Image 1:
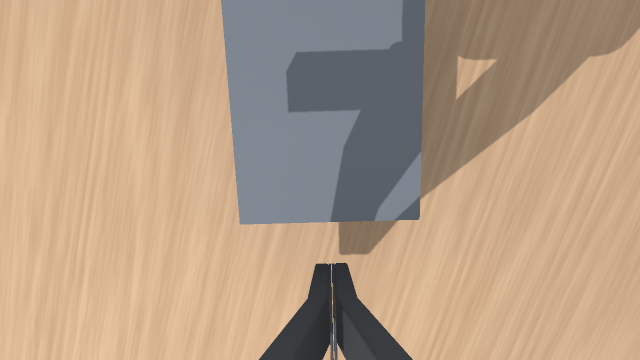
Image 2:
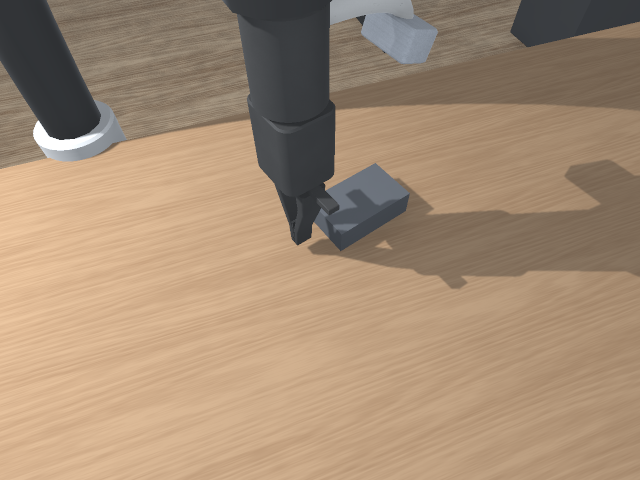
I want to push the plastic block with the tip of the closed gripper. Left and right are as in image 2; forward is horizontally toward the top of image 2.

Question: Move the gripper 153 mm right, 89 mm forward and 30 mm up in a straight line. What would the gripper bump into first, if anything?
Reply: The plastic block
